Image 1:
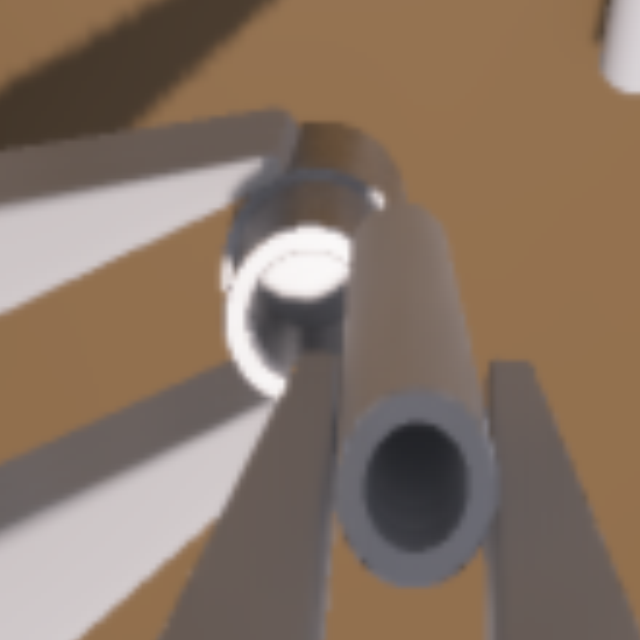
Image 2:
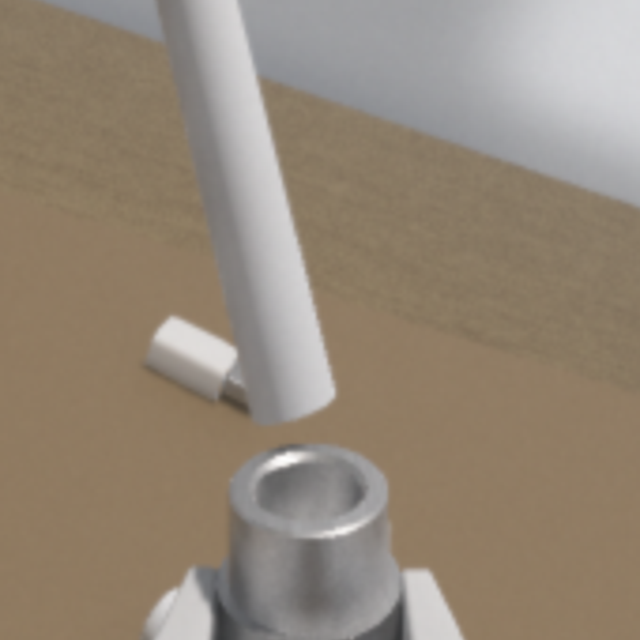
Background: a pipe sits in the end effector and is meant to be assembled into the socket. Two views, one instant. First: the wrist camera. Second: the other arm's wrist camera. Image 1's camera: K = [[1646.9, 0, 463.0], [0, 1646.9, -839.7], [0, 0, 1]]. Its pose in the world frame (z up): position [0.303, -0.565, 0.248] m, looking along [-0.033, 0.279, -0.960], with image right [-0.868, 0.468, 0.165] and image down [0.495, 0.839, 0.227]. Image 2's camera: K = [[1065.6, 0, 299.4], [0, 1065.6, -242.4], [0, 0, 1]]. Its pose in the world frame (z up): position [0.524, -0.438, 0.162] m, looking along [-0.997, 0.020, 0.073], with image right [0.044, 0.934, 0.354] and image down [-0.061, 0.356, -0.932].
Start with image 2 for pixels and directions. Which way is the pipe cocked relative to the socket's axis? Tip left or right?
Right
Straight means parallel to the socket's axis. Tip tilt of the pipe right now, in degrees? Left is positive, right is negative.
-15°
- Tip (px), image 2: (293, 405)
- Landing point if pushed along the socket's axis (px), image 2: (294, 429)
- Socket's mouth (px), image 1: (308, 316)
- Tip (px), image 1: (399, 260)
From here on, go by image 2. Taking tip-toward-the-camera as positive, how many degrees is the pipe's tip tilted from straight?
10 degrees
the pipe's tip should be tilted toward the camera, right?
no
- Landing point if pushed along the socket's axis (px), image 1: (399, 246)
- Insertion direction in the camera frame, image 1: [-0.02, 0.11, 0.99]
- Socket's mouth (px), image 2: (308, 485)
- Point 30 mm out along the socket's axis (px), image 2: (306, 242)
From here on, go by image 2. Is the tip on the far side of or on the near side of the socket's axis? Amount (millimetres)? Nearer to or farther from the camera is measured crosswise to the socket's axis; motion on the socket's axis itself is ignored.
Far side, 13.5 mm
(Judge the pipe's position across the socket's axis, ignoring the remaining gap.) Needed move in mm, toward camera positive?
13.5 mm
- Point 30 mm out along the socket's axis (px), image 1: (285, 487)
